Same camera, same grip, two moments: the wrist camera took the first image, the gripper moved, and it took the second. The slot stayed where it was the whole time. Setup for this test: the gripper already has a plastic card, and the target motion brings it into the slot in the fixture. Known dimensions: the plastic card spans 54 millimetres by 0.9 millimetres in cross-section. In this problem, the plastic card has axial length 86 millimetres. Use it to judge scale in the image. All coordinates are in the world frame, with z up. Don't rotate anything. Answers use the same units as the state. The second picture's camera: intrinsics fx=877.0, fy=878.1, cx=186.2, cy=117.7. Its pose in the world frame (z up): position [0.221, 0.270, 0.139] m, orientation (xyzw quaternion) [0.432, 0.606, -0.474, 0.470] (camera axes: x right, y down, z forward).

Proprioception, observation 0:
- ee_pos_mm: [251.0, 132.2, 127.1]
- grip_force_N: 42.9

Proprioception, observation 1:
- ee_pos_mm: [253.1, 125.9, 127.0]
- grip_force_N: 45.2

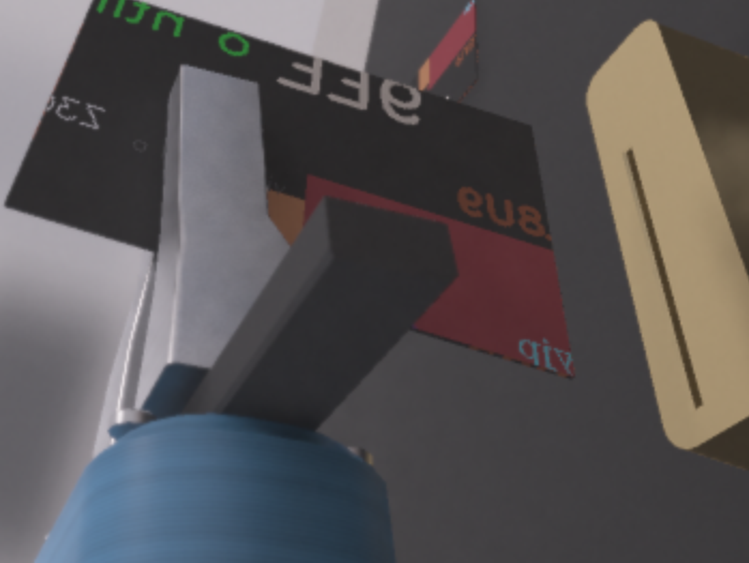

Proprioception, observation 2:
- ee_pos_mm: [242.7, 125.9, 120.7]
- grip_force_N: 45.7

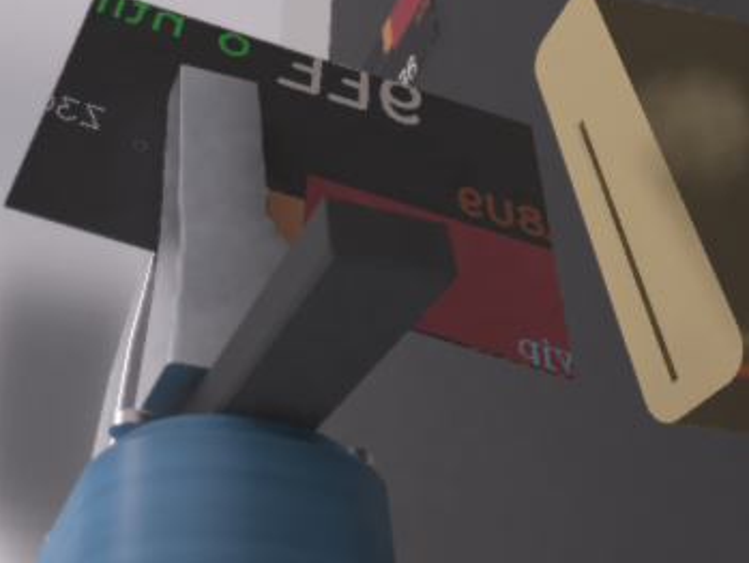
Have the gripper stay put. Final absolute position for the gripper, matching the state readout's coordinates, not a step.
[242.7, 125.9, 120.7]

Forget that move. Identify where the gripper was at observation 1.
[253.1, 125.9, 127.0]
